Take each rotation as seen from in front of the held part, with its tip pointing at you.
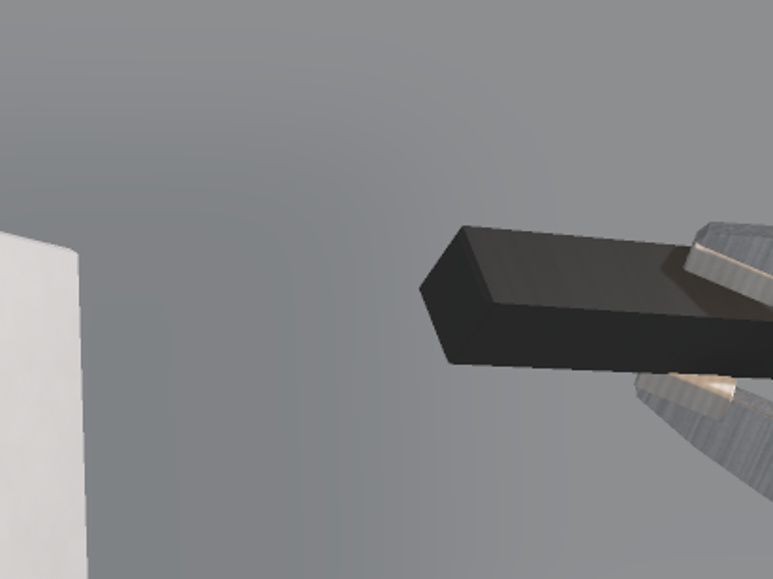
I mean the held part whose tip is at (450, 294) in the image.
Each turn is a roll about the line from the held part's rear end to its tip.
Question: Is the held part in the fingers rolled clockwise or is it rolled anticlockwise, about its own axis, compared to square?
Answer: Clockwise

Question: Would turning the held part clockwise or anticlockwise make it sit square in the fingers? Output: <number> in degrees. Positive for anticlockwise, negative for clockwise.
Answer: +19
